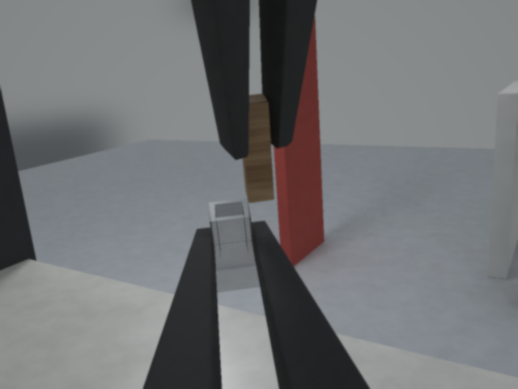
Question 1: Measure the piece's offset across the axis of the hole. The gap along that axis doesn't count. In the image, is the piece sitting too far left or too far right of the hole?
Right
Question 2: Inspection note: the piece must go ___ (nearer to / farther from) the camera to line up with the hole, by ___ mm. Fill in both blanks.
Nearer to, 5.3 mm
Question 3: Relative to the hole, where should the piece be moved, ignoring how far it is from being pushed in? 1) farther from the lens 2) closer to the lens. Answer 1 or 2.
2
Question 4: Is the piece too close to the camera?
No.
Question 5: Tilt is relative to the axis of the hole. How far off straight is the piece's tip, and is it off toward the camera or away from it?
2.1°, away from the camera
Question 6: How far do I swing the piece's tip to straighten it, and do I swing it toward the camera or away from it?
2.1°, toward the camera
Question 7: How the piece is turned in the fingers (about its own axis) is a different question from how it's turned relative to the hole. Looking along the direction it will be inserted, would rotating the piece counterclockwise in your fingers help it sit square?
Yes
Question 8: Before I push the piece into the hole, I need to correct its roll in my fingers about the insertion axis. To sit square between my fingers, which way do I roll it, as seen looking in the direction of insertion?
Counterclockwise
